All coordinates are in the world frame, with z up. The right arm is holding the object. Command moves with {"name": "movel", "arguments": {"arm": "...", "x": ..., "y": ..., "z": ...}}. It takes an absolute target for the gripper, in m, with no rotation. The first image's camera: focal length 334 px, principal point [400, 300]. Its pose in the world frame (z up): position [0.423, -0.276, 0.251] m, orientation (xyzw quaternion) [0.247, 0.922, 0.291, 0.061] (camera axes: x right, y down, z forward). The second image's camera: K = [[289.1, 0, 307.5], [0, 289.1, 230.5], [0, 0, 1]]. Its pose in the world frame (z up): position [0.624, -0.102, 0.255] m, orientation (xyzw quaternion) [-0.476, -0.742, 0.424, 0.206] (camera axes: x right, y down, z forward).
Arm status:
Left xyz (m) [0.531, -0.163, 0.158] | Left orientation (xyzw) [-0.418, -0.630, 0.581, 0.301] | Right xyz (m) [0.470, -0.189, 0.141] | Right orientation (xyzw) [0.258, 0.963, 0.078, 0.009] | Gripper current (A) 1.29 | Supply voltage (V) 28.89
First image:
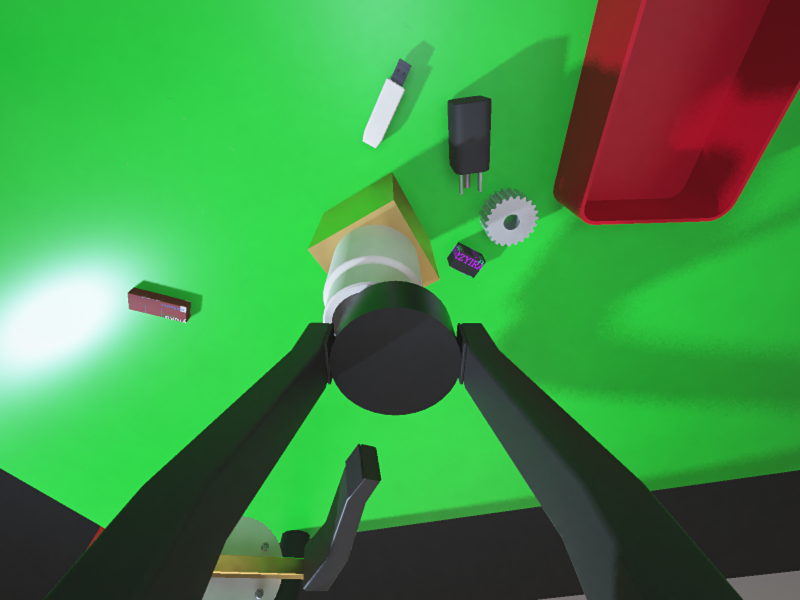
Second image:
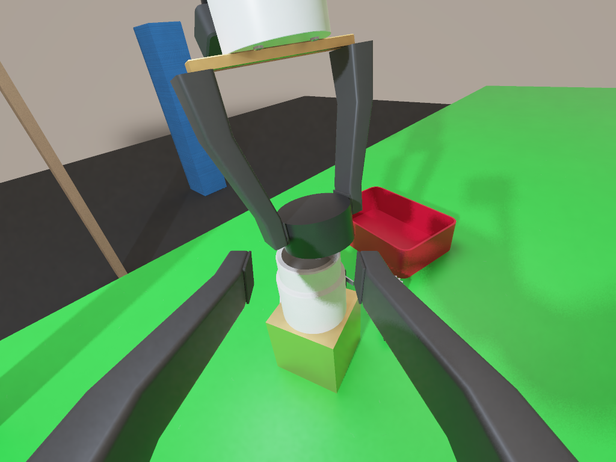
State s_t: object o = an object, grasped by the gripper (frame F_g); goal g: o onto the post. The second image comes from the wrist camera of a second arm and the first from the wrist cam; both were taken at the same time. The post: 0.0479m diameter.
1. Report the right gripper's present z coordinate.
0.141 m

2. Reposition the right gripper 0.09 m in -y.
{"name": "movel", "arguments": {"arm": "right", "x": 0.470, "y": -0.279, "z": 0.141}}

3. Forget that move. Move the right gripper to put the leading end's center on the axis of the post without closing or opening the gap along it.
{"name": "movel", "arguments": {"arm": "right", "x": 0.480, "y": -0.194, "z": 0.141}}
